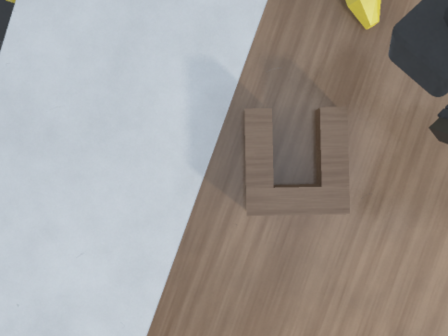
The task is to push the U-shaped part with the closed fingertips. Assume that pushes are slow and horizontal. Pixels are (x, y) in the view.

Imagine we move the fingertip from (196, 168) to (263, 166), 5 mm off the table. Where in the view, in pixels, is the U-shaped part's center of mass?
(295, 167)

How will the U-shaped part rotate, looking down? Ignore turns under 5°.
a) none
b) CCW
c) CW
a
